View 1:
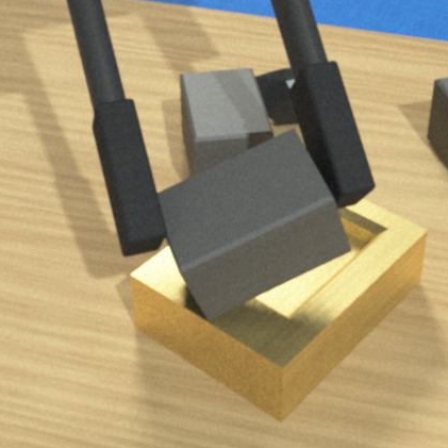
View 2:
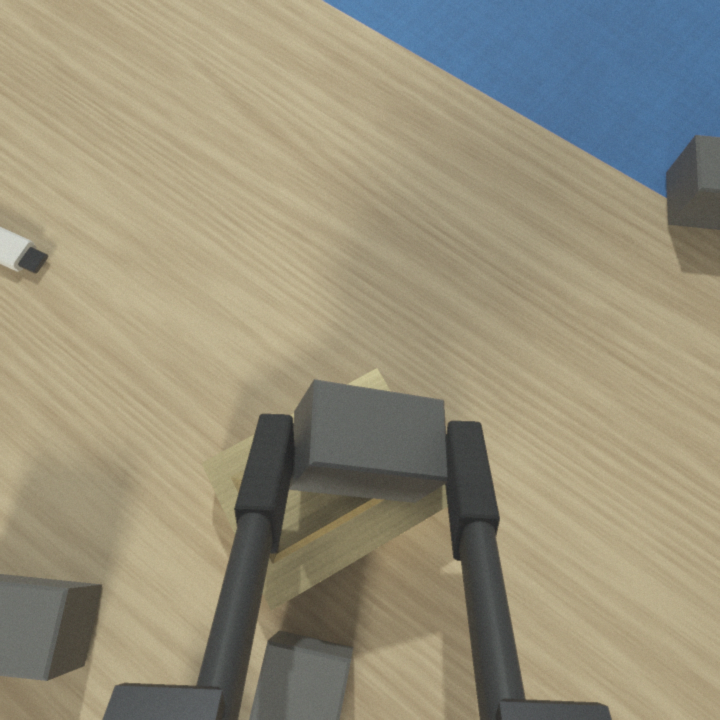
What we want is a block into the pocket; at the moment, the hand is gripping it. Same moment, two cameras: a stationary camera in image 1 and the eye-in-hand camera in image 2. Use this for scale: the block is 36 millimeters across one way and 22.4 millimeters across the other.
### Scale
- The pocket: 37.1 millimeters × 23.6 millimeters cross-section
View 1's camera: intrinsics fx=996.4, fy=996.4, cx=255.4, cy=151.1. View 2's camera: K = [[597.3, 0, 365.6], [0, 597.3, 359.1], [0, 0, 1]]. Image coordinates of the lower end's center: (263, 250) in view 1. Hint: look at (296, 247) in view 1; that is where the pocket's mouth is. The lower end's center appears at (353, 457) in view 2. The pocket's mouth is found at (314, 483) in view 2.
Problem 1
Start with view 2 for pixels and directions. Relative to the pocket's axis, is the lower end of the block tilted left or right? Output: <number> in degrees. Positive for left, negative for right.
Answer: 19.8

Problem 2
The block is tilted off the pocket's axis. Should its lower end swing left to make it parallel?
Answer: no

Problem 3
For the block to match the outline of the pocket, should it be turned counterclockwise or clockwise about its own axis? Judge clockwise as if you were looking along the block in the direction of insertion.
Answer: counterclockwise

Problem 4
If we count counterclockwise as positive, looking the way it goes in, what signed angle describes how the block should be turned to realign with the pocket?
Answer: 31.4°

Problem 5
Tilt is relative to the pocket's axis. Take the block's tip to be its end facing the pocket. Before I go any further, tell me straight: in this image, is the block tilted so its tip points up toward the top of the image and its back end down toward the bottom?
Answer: No

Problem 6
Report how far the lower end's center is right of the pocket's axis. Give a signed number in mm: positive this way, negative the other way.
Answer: 11.4

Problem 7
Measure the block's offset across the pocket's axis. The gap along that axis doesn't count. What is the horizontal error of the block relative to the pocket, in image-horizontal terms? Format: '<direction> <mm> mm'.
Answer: right 11.4 mm

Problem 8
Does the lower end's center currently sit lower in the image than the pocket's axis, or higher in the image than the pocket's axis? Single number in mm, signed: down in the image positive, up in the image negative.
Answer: -6.3

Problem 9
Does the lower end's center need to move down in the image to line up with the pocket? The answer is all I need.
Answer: yes
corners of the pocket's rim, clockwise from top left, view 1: (210, 265), (303, 192), (377, 229), (288, 310)
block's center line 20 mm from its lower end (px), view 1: (241, 203)
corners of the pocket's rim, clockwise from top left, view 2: (239, 479), (351, 418), (390, 487), (275, 553)
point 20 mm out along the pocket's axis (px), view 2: (308, 475)
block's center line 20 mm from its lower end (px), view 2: (378, 433)
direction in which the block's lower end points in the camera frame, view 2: [-0.33, 0.45, 0.83]
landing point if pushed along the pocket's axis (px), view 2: (354, 461)
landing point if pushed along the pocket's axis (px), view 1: (262, 274)

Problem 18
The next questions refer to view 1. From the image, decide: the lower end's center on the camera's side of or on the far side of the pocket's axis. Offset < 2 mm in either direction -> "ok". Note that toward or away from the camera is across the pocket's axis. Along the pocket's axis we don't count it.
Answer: camera's side

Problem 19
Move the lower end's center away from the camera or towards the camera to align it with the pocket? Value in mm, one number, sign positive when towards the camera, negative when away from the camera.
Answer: -10.4
